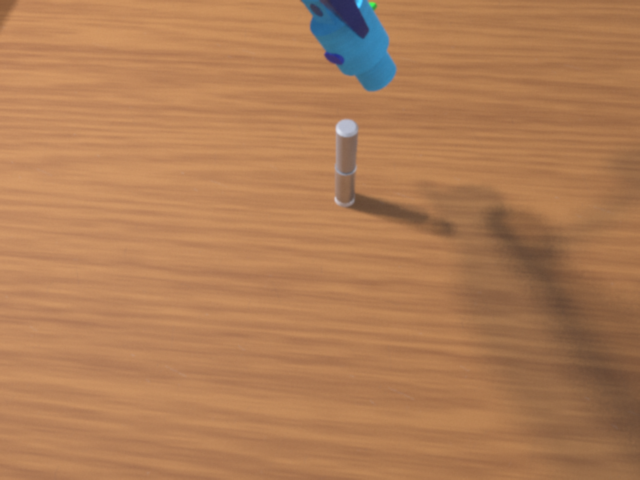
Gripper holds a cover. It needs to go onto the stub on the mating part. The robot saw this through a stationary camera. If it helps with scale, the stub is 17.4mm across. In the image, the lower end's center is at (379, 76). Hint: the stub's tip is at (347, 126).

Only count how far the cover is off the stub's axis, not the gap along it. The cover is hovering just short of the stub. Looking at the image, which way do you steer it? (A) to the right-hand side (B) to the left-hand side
B

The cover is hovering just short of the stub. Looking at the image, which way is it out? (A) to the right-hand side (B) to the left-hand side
A

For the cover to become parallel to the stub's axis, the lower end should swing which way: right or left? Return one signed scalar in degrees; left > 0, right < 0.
31.5

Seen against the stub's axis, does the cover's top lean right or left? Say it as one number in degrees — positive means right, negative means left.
-31.5

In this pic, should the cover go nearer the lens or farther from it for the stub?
Nearer

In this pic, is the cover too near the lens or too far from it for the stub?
Too far
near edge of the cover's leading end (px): (378, 90)
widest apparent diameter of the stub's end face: 17 px
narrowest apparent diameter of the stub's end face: 14 px
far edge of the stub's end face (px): (347, 119)
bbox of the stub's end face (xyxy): [338, 119, 355, 133]
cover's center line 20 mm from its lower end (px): (366, 57)
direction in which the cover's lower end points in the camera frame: [0.55, 0.41, 0.73]
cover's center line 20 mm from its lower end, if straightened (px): (381, 54)
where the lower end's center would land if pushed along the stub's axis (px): (375, 106)
